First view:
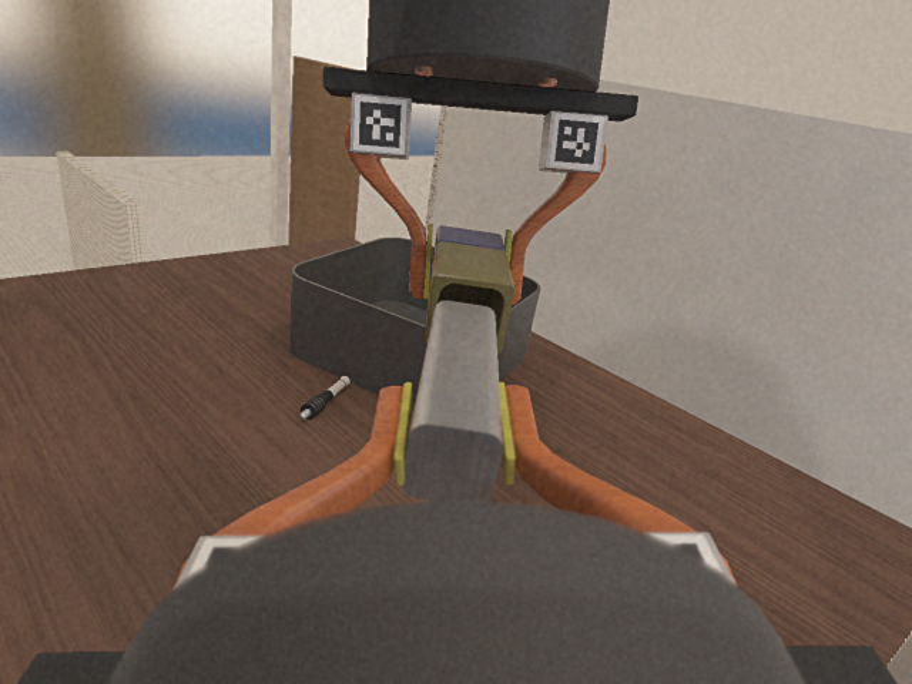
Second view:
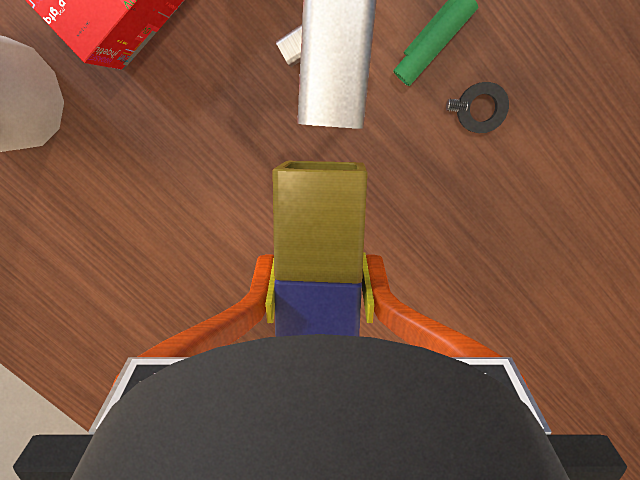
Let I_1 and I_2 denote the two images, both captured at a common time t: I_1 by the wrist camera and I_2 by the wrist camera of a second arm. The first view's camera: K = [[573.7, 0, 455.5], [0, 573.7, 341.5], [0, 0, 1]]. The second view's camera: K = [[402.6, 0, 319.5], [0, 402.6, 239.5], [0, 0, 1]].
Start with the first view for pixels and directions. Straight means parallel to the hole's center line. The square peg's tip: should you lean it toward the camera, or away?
toward
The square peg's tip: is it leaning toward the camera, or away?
away
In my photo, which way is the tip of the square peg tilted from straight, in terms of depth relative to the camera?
Away from the camera
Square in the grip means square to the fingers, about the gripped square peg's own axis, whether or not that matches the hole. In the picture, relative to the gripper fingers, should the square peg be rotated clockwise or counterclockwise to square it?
It should be rotated counterclockwise.
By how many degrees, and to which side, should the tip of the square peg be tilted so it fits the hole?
3° to the left
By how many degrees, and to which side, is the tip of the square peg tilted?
3° to the right
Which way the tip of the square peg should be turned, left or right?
It should be turned to the left.
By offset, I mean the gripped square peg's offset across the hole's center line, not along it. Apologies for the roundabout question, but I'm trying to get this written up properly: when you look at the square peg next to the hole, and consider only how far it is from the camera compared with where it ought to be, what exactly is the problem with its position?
It's too close to the camera
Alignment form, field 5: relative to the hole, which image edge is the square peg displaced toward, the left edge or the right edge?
Left edge
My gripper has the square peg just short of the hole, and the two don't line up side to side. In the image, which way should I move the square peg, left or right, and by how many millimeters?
Right, 1.9 mm
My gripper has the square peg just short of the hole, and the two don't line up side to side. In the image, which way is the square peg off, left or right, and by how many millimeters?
Left, 1.9 mm
